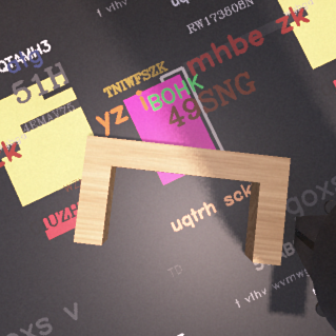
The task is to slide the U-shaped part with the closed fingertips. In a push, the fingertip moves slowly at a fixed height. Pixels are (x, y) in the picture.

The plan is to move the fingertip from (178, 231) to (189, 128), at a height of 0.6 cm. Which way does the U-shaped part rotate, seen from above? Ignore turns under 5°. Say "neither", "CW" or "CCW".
neither
